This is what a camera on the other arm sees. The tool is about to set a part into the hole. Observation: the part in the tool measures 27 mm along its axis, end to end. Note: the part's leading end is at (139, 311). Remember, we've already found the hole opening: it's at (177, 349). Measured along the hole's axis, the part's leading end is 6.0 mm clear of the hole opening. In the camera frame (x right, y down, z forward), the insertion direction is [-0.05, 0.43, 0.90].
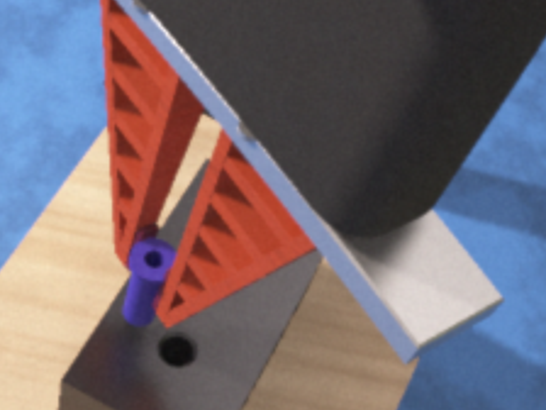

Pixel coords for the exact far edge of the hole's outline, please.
(181, 335)
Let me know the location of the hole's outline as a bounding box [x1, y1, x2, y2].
[161, 334, 194, 364]
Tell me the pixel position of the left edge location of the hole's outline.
(161, 345)
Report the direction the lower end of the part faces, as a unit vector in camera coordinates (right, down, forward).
[-0.07, 0.40, 0.91]
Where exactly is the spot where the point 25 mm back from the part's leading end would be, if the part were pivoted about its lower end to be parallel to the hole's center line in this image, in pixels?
(150, 260)
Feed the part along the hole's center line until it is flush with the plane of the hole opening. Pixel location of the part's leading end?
(137, 322)
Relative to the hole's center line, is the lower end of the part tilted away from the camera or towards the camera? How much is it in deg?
Away, 2°
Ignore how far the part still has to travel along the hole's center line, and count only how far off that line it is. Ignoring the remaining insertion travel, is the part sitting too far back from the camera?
Yes.
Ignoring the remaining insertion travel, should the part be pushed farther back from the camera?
No.
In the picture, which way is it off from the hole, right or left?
left
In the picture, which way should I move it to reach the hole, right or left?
right
